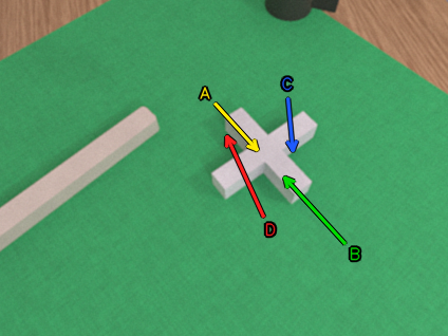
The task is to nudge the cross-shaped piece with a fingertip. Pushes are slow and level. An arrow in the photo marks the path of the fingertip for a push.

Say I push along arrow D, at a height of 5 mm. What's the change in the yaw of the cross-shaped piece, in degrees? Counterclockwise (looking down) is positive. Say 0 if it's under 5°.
-55
